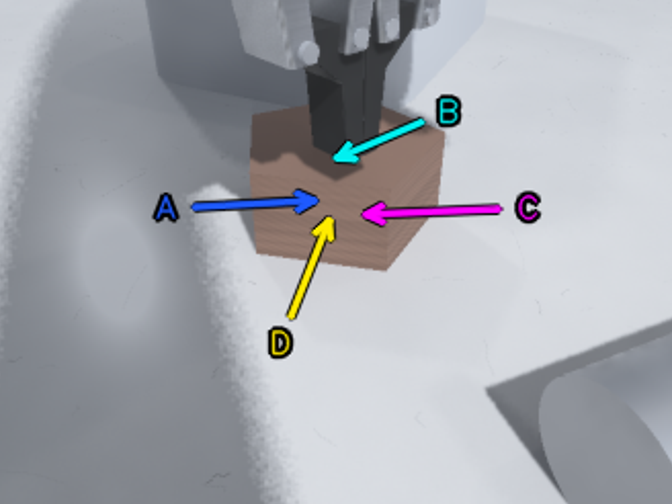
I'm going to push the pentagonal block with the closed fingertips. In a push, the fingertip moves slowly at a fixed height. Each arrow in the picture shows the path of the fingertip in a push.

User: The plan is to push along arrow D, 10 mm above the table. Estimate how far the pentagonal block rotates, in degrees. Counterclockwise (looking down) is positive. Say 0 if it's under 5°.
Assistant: 0
